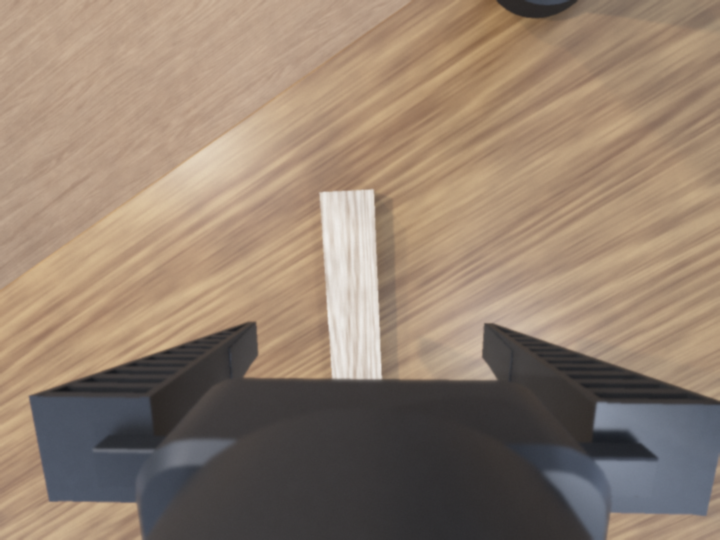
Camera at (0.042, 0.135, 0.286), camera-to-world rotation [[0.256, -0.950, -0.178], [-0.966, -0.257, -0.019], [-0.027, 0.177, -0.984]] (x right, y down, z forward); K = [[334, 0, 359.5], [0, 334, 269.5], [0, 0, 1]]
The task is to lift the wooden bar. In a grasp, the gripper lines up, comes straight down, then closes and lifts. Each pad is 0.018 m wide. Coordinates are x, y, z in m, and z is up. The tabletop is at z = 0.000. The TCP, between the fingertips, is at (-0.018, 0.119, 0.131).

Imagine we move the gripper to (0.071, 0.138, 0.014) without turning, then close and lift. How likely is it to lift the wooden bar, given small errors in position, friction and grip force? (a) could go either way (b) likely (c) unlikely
c
